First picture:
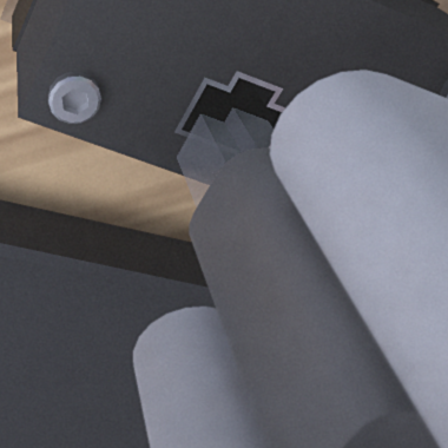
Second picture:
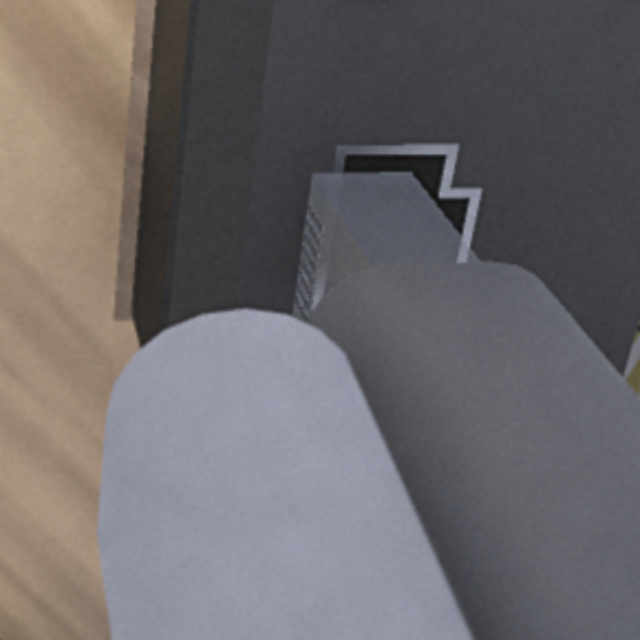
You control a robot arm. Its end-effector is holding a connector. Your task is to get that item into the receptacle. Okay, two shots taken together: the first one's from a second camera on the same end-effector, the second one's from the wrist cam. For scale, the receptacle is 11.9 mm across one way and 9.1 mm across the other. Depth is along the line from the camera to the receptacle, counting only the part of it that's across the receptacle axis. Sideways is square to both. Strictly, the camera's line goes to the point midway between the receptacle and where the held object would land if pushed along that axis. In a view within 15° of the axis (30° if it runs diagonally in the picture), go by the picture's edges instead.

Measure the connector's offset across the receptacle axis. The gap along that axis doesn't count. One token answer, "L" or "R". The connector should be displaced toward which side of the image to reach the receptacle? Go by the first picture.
R
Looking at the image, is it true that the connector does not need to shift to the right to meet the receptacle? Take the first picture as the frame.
No
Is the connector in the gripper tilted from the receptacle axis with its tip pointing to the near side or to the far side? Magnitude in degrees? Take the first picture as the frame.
1° to the far side
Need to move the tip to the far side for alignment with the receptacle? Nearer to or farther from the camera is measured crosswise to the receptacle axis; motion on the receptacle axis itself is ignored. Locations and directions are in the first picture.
no
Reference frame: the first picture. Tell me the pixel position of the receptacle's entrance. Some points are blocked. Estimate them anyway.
(234, 122)
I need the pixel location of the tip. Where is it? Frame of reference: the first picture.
(228, 149)
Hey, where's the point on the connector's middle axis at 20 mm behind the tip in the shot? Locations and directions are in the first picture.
(273, 234)
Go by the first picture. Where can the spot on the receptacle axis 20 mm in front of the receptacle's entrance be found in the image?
(282, 204)
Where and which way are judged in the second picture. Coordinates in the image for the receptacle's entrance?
(382, 232)
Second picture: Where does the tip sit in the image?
(348, 249)
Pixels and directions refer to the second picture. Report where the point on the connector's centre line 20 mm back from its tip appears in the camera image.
(447, 409)
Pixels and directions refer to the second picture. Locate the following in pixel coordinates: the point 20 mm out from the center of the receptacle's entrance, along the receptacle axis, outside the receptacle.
(479, 390)
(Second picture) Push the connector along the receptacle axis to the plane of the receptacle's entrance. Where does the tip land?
(339, 233)
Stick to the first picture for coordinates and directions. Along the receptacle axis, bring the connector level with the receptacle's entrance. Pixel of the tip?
(223, 141)
